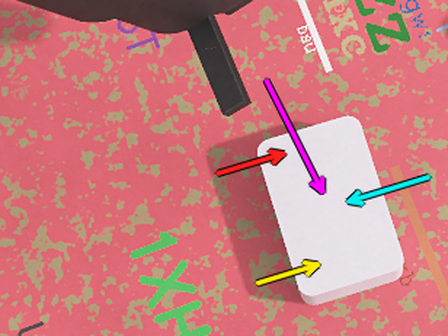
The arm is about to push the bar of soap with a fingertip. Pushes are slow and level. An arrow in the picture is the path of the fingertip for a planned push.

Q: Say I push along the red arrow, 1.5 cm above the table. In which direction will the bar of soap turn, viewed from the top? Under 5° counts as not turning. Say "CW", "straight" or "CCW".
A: CW
